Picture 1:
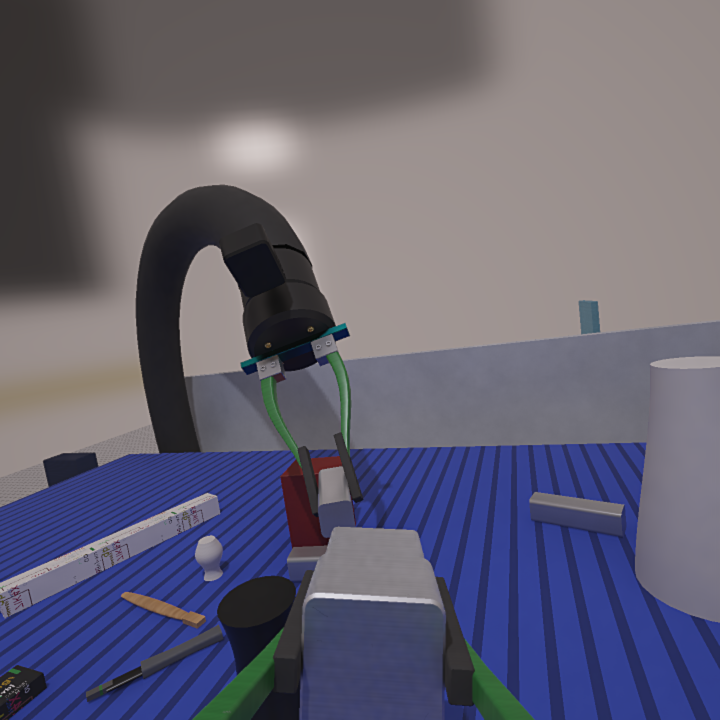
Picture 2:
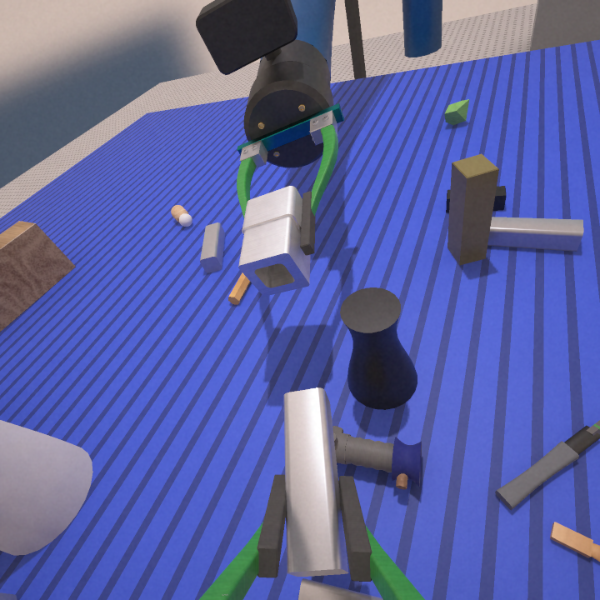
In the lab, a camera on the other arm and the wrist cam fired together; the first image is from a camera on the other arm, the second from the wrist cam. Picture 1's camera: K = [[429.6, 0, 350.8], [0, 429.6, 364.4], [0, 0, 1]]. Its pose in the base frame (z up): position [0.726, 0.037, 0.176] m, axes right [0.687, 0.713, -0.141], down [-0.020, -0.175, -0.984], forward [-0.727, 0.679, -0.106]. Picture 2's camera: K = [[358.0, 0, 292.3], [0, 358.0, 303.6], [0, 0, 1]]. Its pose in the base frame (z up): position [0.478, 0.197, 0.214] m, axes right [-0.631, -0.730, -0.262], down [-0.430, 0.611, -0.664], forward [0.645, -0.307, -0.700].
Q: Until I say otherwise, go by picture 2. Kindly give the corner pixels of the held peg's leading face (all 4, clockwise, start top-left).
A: (281, 393), (323, 386), (331, 405), (292, 411)

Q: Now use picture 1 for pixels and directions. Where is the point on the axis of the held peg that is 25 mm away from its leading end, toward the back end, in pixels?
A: (335, 501)

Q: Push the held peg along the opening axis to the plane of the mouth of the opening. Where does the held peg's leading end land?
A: (317, 582)

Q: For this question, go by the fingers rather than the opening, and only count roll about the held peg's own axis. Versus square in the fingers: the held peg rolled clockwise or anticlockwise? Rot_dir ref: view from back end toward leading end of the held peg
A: anticlockwise

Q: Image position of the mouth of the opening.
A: (374, 572)

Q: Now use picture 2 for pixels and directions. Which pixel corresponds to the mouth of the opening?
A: (274, 276)

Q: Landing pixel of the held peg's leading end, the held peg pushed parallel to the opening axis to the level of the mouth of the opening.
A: (311, 272)

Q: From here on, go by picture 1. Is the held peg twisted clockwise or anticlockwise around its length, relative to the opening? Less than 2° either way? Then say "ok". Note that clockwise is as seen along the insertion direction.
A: clockwise

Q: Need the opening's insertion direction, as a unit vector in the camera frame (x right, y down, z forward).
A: [-0.06, -0.04, -1.00]

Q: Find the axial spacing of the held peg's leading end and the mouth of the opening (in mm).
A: 71.0 mm

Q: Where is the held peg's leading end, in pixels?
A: (336, 519)

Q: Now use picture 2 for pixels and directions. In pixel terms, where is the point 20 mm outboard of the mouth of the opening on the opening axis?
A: (271, 306)

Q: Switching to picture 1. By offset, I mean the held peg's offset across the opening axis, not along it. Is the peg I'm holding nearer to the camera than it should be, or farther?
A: It's farther than it should be.

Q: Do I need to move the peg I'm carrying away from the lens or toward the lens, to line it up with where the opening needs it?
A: I need to move it toward the lens.

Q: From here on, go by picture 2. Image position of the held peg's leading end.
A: (307, 399)

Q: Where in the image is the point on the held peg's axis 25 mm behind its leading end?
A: (311, 458)

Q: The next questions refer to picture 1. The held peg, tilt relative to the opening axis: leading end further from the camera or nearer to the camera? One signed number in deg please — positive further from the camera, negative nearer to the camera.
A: 4

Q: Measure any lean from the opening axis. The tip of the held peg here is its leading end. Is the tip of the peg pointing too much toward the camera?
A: No

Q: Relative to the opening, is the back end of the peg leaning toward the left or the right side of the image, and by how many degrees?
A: Toward the left side, 8 degrees

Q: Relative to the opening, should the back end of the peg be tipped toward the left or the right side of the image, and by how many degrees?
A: Toward the right side, 8 degrees

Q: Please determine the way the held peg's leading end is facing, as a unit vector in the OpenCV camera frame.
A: [0.07, 0.05, -1.00]
